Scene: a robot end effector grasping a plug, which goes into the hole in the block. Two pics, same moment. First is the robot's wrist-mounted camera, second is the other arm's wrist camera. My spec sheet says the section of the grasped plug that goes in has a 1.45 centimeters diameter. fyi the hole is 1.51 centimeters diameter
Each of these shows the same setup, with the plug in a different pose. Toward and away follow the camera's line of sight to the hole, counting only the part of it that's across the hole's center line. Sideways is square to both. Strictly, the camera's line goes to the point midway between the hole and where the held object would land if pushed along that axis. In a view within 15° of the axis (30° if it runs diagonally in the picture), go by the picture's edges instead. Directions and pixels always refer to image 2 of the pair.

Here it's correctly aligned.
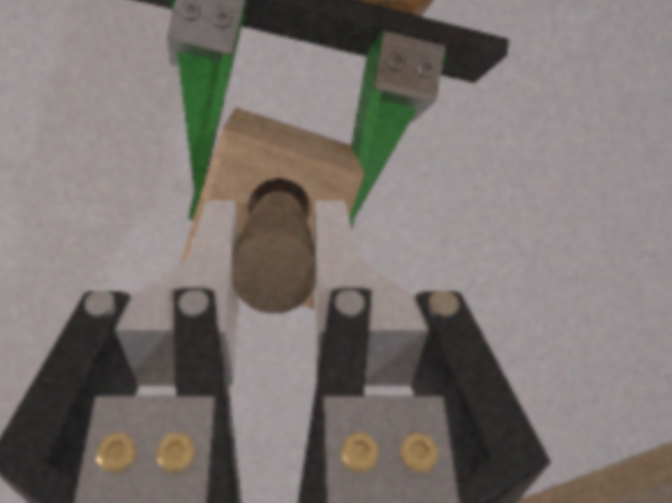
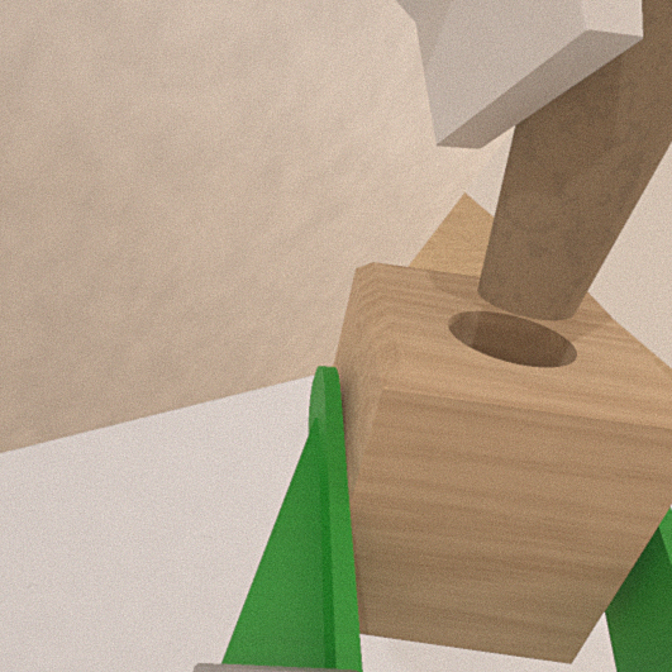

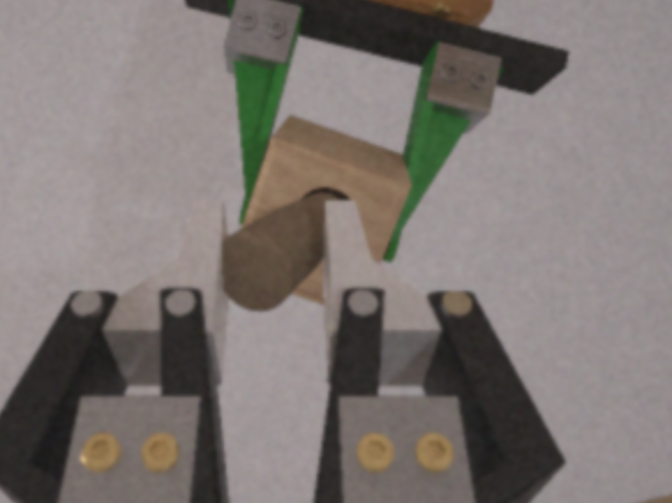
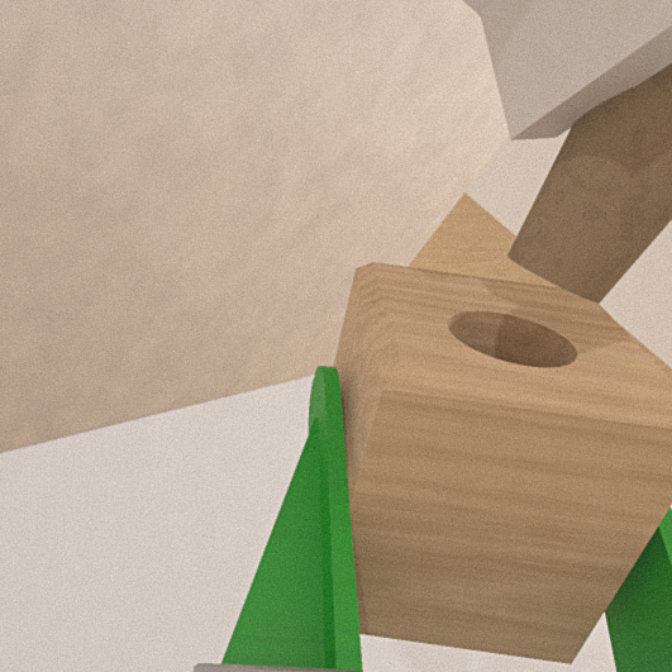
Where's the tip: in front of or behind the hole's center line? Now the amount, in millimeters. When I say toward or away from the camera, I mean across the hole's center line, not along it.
2.1 mm in front

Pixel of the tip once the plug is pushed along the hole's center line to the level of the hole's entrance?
(524, 348)

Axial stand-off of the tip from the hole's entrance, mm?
8.4 mm

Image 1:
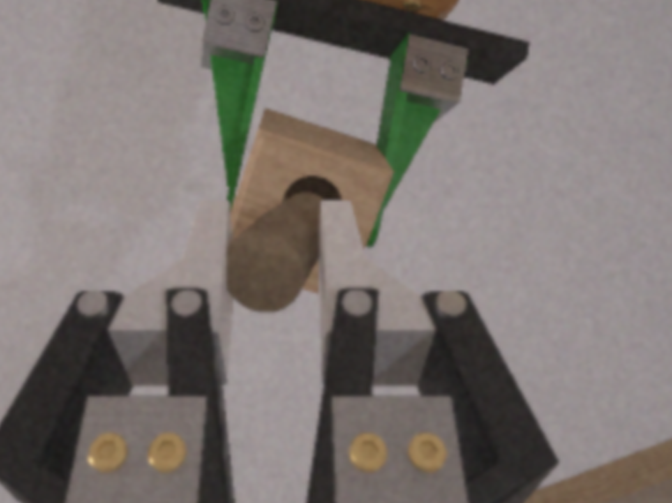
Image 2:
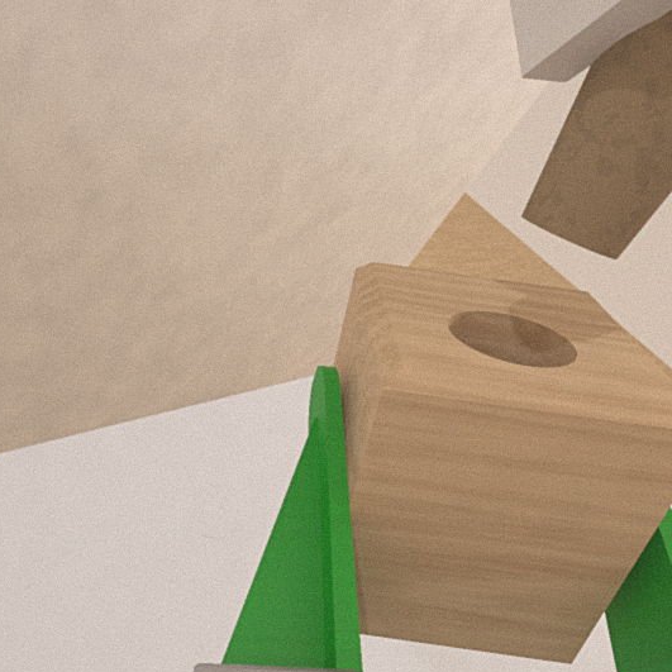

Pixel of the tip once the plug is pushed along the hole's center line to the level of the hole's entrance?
(526, 341)

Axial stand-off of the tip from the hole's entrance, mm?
12.4 mm

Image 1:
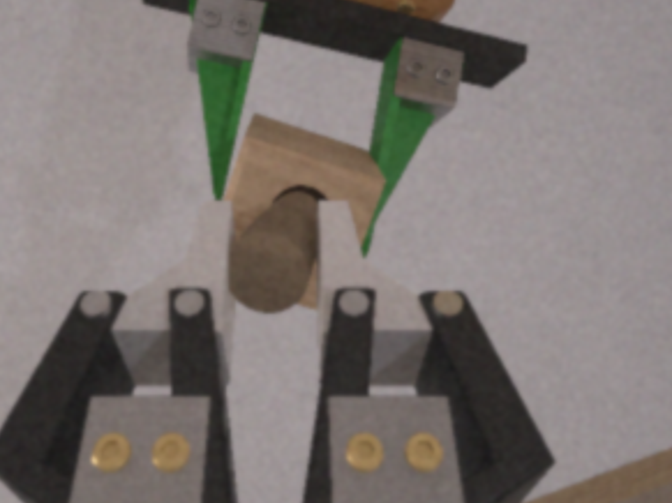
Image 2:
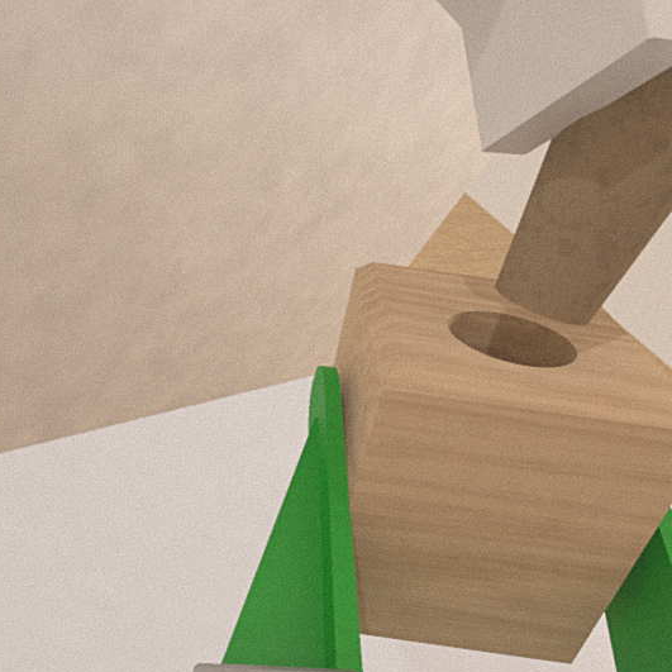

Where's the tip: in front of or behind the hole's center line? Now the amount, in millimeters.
0.7 mm in front

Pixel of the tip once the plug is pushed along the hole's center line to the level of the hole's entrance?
(525, 343)

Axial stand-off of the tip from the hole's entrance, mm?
5.0 mm
